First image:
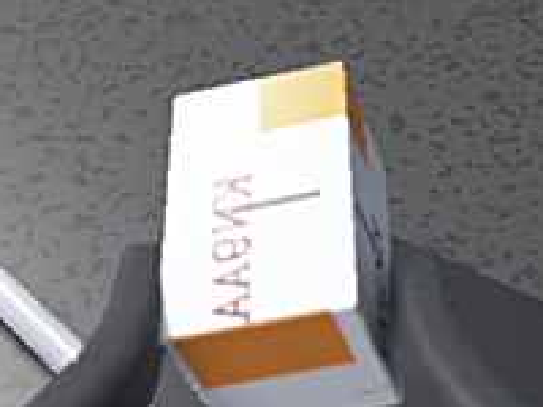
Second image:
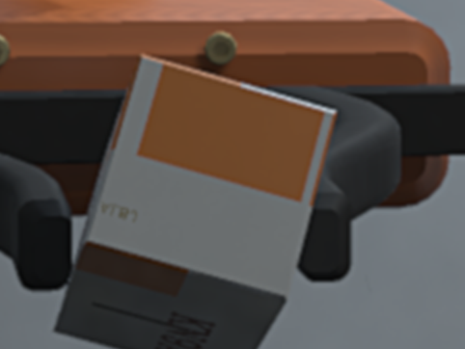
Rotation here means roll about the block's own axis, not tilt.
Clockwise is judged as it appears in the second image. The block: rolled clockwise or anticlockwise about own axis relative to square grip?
clockwise
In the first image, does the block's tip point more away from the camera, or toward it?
away
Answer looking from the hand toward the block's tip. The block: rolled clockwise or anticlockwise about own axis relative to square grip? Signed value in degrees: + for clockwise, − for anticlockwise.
-17.9
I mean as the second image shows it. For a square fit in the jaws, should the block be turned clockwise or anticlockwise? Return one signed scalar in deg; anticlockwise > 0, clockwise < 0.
+17.9
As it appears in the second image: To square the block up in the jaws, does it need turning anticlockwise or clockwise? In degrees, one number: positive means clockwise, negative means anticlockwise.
-17.9
